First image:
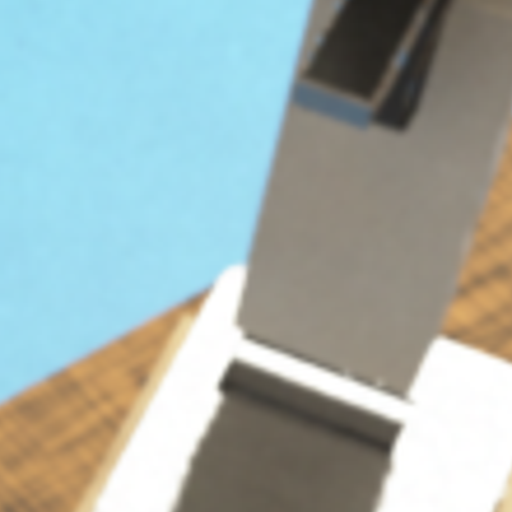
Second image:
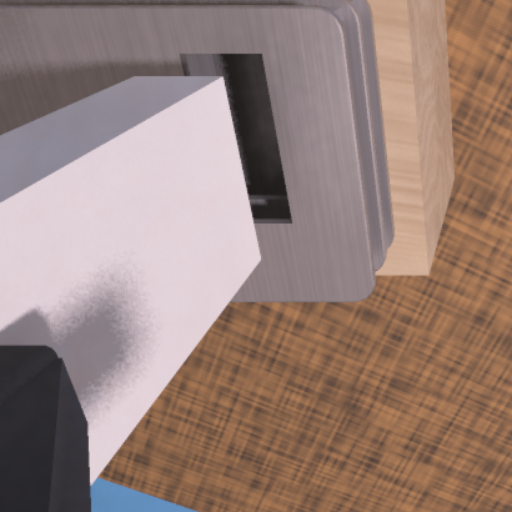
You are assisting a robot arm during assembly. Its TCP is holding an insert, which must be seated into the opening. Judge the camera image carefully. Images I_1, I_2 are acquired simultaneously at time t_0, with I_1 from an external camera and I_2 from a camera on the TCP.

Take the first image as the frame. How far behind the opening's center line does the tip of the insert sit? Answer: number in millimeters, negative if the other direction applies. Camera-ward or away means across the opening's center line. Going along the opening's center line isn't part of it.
-0.3
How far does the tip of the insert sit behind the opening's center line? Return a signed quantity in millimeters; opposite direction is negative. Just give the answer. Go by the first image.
-0.3
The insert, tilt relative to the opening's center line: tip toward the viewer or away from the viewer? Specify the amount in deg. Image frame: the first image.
0°
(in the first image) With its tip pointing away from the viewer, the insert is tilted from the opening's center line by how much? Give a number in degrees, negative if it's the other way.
0
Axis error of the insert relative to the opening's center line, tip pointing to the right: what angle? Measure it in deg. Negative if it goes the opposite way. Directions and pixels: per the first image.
0
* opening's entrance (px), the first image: x=315, y=396
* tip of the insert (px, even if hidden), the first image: x=332, y=337
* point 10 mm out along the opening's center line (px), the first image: x=324, y=366
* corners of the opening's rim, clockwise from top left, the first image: x=241, y=332, x=420, y=401, x=391, y=461, x=210, y=391
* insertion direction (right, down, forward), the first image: [-0.01, 0.56, 0.83]
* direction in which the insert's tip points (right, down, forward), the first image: [-0.01, 0.56, 0.83]
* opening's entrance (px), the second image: x=239, y=143
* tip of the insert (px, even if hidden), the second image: x=204, y=171
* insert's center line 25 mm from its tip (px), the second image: x=147, y=219
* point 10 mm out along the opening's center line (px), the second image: x=223, y=157
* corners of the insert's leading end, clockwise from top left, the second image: x=145, y=81, x=220, y=81, x=256, y=252, x=190, y=252
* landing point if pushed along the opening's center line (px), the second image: x=238, y=143
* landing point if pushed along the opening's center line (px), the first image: x=314, y=397
